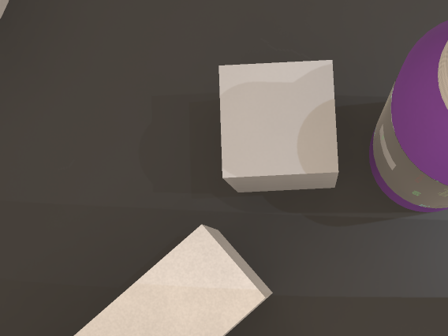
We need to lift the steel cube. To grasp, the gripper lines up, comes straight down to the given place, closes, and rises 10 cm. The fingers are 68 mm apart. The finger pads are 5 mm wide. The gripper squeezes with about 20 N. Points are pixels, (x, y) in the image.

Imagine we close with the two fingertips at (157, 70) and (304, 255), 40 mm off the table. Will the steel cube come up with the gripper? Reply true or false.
false
